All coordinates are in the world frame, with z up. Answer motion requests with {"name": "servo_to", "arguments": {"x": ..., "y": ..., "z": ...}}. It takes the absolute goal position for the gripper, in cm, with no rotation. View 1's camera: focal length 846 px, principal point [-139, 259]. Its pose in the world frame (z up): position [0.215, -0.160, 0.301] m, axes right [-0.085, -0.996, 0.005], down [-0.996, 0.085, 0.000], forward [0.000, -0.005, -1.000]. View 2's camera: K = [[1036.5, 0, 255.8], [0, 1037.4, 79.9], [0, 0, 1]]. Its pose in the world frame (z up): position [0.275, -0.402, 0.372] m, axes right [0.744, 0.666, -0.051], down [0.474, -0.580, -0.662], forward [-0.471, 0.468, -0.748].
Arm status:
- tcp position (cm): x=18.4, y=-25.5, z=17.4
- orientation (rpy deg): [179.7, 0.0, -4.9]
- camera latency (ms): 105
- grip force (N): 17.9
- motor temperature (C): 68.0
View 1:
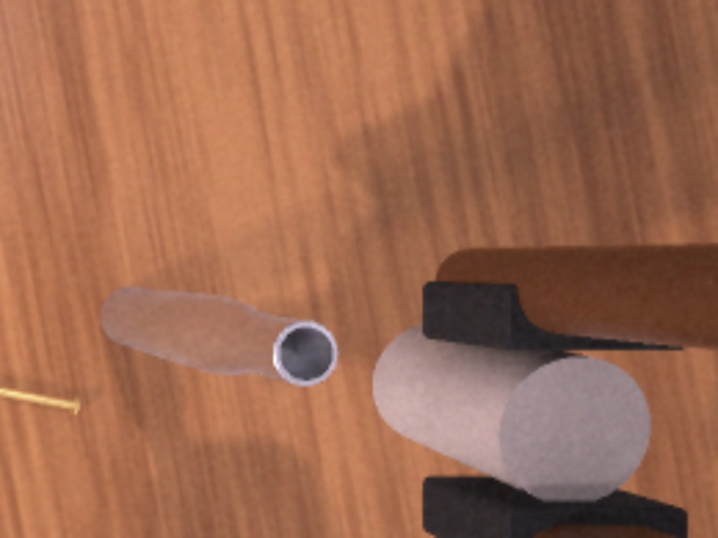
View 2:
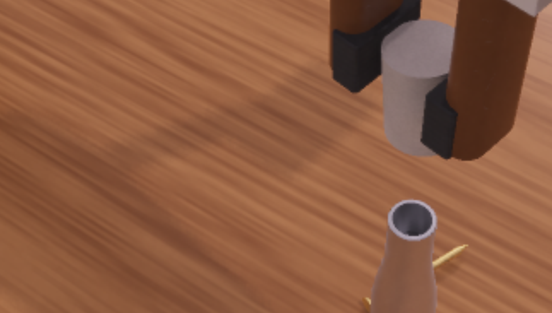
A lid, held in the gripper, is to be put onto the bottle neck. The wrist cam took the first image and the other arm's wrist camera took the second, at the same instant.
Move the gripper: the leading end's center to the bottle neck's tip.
{"name": "servo_to", "arguments": {"x": 18.4, "y": -25.6, "z": 13.3}}
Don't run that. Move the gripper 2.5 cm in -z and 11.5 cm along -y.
{"name": "servo_to", "arguments": {"x": 18.4, "y": -37.0, "z": 14.9}}
